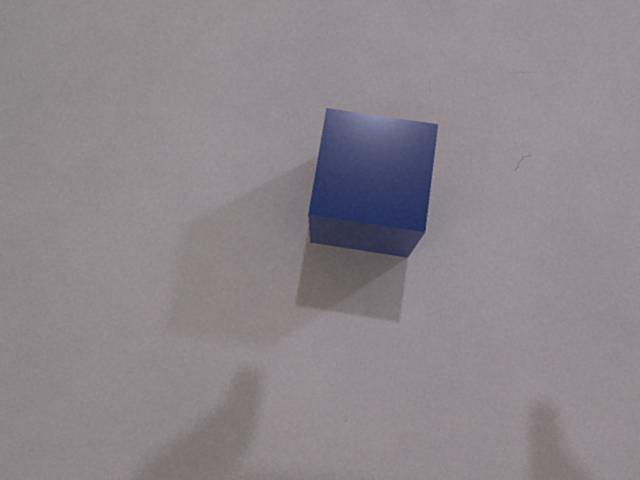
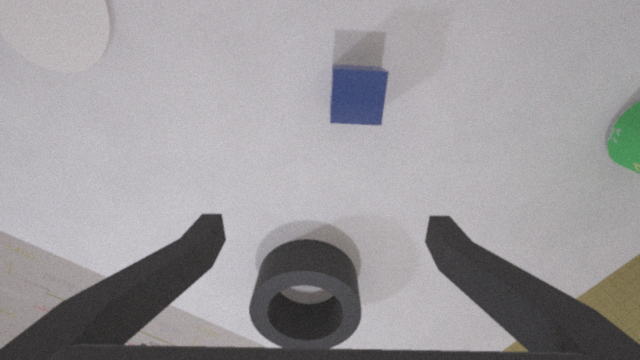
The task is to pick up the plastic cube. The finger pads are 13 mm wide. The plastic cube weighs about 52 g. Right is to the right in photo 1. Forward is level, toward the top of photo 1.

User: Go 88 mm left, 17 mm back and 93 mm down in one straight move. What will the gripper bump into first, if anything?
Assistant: Nothing
